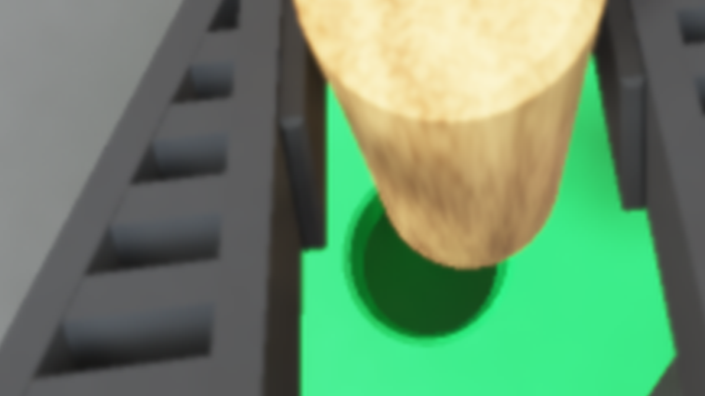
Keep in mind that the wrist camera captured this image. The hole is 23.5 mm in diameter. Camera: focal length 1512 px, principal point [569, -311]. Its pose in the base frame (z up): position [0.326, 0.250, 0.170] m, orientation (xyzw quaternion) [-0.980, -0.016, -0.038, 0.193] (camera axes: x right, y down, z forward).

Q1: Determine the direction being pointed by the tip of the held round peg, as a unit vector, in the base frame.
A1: [0.04, -0.08, -1.00]
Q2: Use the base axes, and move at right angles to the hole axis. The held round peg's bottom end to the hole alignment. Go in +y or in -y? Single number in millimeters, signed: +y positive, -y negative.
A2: -8.5
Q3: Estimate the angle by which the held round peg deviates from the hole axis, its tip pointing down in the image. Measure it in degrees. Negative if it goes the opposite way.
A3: 4.6
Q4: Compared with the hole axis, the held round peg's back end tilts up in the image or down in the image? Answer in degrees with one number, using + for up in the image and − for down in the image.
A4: 4.6
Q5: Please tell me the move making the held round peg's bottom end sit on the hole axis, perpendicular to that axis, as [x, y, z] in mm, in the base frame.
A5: [-5.0, -8.5, 0.0]
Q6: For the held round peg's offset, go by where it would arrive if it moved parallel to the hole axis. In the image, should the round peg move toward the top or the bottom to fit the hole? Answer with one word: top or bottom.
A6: bottom
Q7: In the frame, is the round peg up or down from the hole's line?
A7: It's up from the line in the frame.
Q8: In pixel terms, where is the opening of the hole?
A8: [429, 252]
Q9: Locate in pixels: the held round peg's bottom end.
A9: [471, 174]
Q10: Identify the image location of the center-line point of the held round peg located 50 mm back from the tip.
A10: [463, 91]
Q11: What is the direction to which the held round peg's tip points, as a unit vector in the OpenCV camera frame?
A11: [-0.04, 0.45, 0.89]
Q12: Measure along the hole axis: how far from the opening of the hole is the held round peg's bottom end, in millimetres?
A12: Can't tell exactly from nearly end-on: about 15 to 40 mm. A side view would help.
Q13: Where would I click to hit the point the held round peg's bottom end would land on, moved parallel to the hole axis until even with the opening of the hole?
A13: [466, 192]
